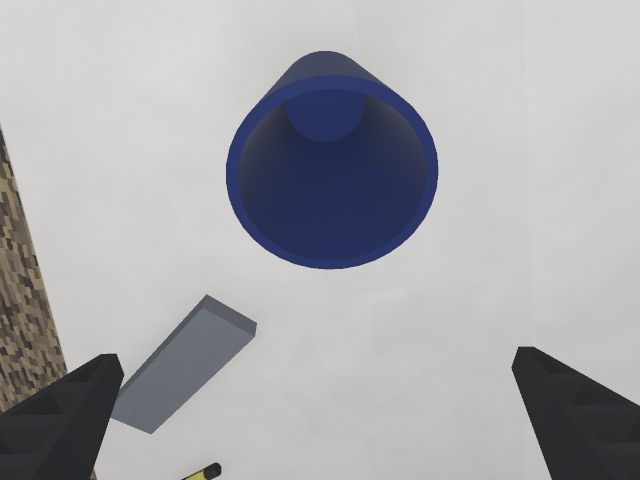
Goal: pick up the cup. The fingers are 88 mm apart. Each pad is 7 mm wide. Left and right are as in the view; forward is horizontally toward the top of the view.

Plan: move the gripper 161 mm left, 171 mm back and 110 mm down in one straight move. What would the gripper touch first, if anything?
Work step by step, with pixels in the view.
Path of the gripper's tip: [318, 360] to [68, 412]
Height above the table: 138 mm to 28 mm
Nothing is in the way.
Answer: Nothing
